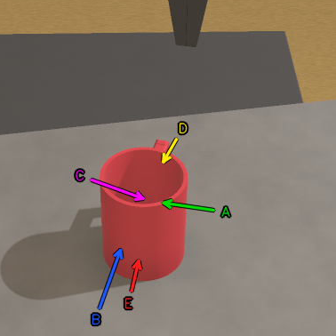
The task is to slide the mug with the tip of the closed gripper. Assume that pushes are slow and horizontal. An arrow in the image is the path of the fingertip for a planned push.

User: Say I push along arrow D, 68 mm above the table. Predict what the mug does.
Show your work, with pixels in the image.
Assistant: The push goes from (176, 139) to (163, 161).
In the image, it goes mostly down.
The center of mass is at (145, 214). Projected to the push's height, it's at (145, 191).
The push's line passes through the center of mass.
Pushing down, through the center of mass, slides it with almost no turn.
Answer: It slides along with almost no turn.
